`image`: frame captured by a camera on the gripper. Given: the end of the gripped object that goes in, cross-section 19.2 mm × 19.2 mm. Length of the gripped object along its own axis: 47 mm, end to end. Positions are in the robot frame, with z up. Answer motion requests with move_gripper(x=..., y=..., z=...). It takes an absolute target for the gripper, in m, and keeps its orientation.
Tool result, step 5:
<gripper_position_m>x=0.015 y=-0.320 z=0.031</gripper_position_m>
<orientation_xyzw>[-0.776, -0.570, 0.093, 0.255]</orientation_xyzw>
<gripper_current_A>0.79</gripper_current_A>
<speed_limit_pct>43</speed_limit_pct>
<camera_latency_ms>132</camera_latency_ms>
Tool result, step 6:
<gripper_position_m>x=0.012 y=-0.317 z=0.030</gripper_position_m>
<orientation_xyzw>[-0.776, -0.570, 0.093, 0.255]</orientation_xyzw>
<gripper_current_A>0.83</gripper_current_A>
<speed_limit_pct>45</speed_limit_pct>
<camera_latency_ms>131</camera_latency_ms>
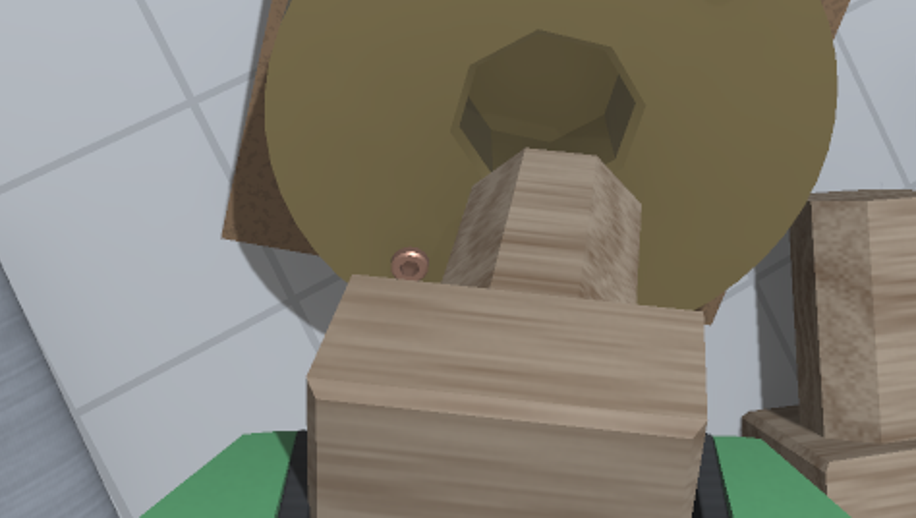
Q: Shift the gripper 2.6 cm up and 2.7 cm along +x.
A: move_gripper(x=0.039, y=-0.317, z=0.056)

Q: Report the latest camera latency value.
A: 131 ms

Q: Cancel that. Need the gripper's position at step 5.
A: x=0.015 y=-0.320 z=0.031
